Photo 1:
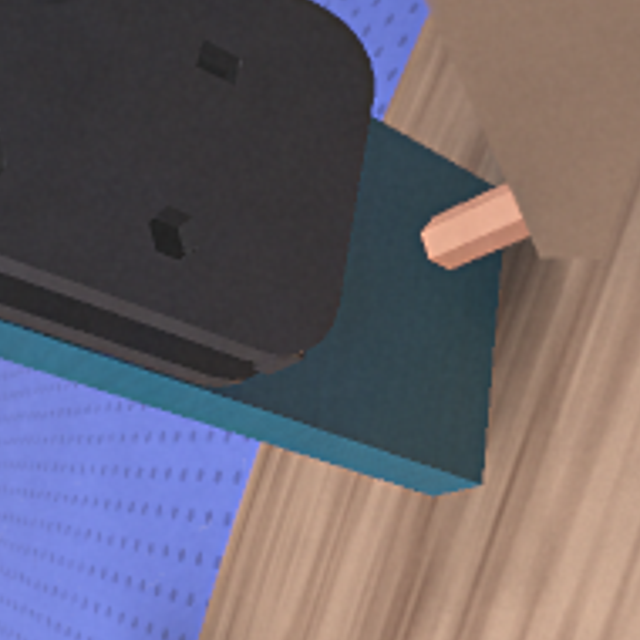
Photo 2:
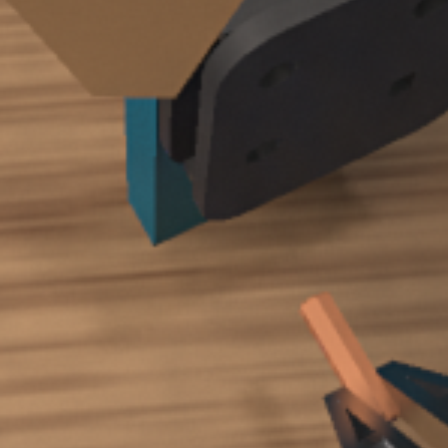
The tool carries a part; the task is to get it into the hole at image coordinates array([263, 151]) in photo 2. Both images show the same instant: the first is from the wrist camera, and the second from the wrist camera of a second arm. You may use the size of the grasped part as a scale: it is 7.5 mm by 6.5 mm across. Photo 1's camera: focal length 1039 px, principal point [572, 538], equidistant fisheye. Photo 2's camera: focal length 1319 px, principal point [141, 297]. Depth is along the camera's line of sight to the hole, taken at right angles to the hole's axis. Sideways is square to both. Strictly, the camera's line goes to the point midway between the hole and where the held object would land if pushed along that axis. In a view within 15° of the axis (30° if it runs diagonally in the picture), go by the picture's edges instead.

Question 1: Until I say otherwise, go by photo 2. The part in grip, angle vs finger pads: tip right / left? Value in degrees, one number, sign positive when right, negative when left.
0
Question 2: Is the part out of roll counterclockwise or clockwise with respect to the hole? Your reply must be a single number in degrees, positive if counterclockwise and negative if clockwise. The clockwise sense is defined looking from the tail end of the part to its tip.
1
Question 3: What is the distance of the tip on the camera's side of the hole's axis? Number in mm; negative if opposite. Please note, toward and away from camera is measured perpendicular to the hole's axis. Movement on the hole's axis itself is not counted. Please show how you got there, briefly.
Photo 2: tip at [312, 300], hole at [263, 151]
Photo 1: tip at [439, 244], hole at [174, 233]
Let g be the gap along the axis, d the offset away from photo 2's camera, and s the offset to the right in photo 2
s ≈ -6.6 mm
In photo 2 it looks 31.2 mm out along the axis: 0.94 g + 0.34 d = 31.2
In photo 1 it looks 22.3 mm across the axis (down is positive): 0.62 d - 0.78 s = 22.3
Solving: g = 23.2 mm, d = 27.7 mm
Final answer: -27.7
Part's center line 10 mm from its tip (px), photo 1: [491, 220]
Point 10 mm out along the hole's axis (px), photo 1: [210, 206]
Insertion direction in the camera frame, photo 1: [-0.75, 0.12, 0.65]
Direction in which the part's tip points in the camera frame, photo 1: [-0.76, 0.12, 0.64]
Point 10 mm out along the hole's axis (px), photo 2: [289, 194]
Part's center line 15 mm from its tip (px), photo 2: [349, 362]
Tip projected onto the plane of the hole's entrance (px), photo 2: [257, 206]
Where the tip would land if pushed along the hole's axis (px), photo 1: [338, 293]
